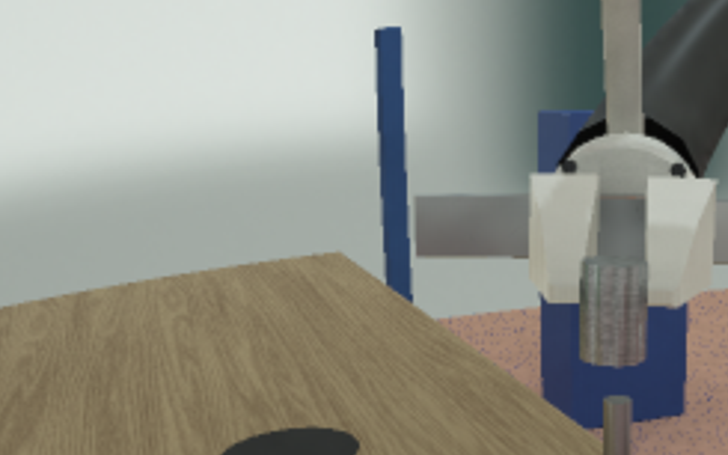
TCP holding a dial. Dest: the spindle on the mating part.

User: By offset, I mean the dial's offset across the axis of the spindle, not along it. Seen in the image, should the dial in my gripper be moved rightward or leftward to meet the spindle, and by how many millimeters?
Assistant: Rightward, 1.3 mm
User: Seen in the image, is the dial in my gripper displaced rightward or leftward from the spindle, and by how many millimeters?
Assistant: Leftward, 1.3 mm
